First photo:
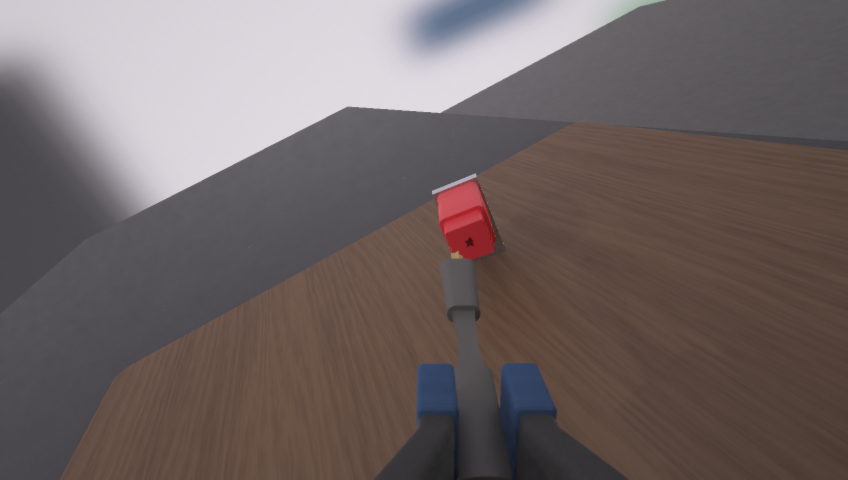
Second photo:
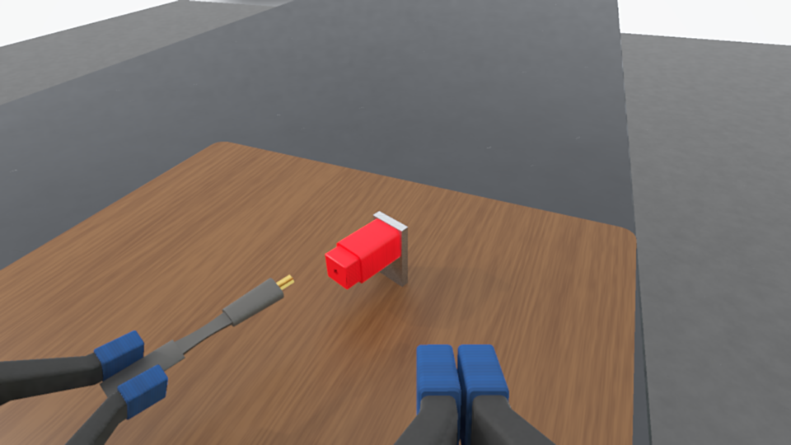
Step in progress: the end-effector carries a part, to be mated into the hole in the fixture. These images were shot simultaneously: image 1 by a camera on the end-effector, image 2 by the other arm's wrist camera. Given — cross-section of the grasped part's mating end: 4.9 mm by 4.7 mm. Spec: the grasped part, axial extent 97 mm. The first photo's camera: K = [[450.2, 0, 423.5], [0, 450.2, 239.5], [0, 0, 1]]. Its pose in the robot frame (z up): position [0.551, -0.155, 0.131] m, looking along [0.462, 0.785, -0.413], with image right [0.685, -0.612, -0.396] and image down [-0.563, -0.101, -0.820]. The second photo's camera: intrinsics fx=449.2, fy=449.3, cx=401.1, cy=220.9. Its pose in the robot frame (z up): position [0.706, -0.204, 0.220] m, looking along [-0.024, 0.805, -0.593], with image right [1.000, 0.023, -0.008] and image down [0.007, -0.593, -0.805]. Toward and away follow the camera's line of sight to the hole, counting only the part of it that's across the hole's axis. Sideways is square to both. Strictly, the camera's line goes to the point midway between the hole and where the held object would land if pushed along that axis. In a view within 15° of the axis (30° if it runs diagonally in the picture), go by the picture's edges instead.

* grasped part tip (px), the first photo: x=456, y=255
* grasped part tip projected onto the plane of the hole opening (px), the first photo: x=452, y=227

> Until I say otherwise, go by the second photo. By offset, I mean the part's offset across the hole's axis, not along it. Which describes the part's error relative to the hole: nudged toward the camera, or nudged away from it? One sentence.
It's nudged toward the camera.
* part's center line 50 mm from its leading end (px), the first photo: x=466, y=336
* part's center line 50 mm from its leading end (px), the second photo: x=207, y=330

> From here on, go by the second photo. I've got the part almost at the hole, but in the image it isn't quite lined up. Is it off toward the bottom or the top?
top

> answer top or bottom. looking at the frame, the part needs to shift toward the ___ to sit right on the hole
bottom
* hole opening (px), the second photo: x=336, y=272
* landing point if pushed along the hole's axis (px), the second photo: x=329, y=255

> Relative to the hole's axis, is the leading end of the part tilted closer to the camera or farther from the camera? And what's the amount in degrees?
0°

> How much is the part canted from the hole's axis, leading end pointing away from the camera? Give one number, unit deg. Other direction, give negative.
0
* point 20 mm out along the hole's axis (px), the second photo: x=309, y=289
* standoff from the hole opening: 26.8 mm
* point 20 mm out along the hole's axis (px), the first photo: x=474, y=264
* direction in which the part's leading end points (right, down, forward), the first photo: [0.00, -0.45, 0.89]
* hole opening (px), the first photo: x=470, y=242

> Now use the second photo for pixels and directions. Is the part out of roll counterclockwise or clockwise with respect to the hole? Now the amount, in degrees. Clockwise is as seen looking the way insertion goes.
clockwise, 23°

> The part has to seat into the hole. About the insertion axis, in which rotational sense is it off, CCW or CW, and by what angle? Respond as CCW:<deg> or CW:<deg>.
CW:23
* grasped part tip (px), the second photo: x=291, y=278
